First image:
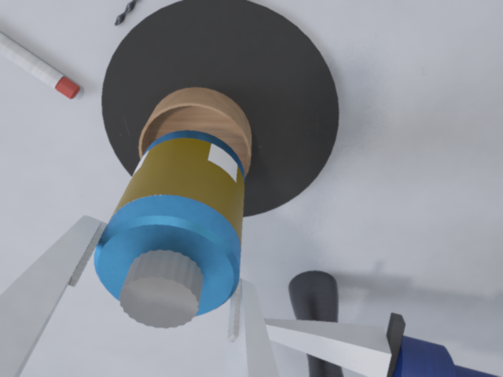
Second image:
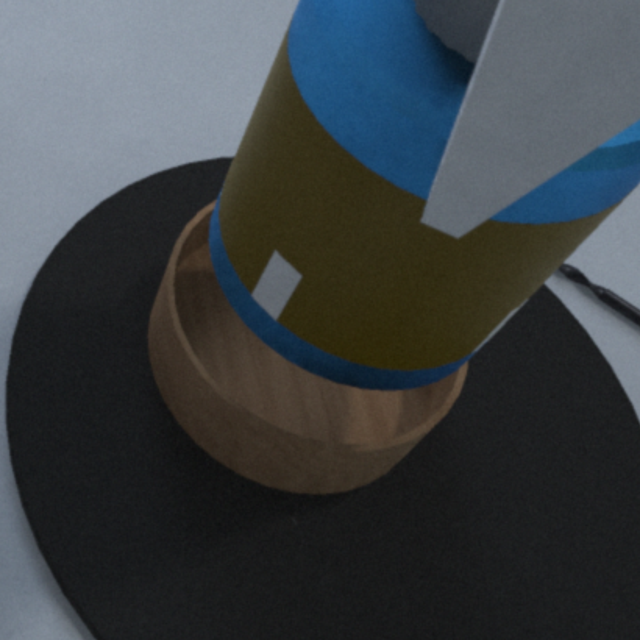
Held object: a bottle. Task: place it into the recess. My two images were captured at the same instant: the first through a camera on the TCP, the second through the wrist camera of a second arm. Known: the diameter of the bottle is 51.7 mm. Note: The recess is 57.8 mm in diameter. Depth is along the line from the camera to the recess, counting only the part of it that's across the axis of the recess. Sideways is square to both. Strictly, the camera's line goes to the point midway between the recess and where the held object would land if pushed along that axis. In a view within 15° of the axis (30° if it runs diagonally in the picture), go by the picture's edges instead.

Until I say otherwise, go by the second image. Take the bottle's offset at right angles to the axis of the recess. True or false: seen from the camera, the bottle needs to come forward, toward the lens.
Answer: False
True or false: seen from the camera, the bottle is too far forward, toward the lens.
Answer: True
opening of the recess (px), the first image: (195, 156)
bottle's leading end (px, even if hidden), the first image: (193, 175)
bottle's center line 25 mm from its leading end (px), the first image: (185, 205)
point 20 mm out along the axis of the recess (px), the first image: (189, 176)
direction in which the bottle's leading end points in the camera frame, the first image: [0.01, -0.56, 0.83]
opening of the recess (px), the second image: (315, 304)
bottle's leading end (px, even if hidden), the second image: (343, 265)
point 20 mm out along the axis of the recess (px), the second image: (347, 252)
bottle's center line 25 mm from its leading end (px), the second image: (392, 188)
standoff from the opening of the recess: 18.3 mm
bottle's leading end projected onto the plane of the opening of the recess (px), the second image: (314, 312)
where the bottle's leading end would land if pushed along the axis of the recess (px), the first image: (198, 157)
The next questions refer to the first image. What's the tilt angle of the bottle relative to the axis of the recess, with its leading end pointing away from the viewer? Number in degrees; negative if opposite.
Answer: 0
